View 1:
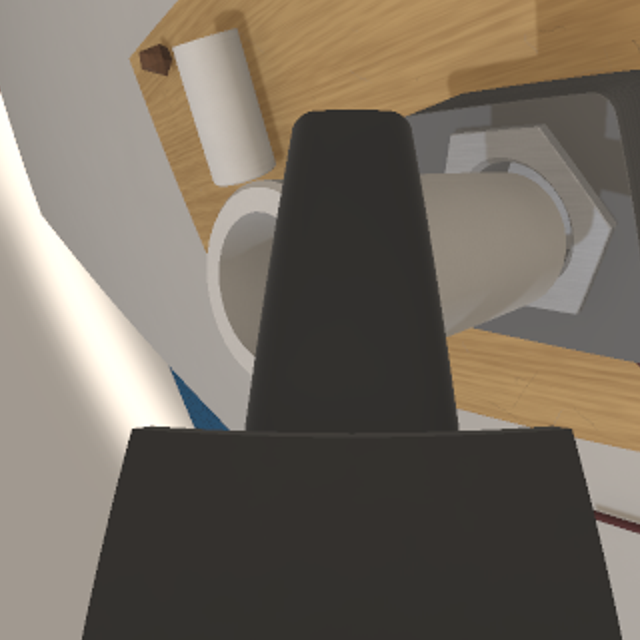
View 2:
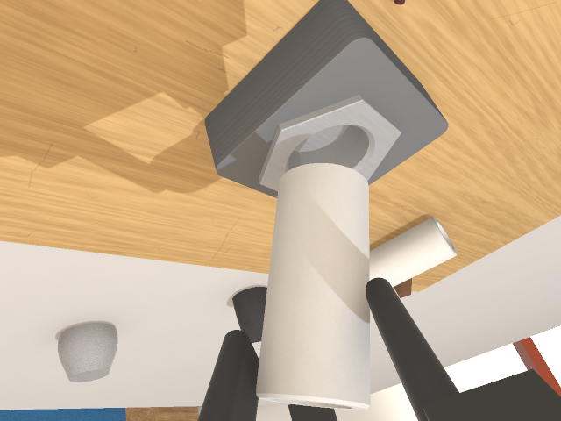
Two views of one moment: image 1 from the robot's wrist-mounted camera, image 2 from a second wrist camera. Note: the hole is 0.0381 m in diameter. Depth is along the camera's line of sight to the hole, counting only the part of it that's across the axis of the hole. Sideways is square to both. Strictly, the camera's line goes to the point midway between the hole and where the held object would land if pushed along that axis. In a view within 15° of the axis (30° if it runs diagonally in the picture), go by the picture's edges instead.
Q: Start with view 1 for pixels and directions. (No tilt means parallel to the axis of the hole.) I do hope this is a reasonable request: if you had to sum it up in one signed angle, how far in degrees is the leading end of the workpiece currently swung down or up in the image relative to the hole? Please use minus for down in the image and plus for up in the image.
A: -11°

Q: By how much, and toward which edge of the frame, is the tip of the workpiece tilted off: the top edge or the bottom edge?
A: 11° toward the bottom edge

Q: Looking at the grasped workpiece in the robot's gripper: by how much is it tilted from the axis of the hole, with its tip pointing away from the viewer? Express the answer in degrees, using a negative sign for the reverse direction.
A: +18

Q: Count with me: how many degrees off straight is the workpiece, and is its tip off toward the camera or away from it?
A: 18 degrees, away from the camera.

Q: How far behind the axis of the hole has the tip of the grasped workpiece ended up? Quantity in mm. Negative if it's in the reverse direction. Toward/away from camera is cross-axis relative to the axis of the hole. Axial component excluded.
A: -11.3

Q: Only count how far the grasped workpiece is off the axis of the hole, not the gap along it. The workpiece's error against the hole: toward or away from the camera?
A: Toward
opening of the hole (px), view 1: [514, 223]
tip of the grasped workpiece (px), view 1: [503, 240]
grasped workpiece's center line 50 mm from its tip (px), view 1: [381, 265]
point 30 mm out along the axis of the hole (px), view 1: [448, 267]
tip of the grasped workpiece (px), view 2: [323, 188]
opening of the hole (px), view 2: [330, 159]
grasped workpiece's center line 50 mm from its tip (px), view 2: [316, 309]
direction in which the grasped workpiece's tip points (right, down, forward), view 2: [0.10, -0.88, 0.46]
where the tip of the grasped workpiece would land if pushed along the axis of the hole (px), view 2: [309, 155]
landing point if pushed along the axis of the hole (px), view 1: [541, 214]

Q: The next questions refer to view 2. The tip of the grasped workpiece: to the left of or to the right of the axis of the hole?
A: left

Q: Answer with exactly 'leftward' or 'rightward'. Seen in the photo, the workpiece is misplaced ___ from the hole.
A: leftward
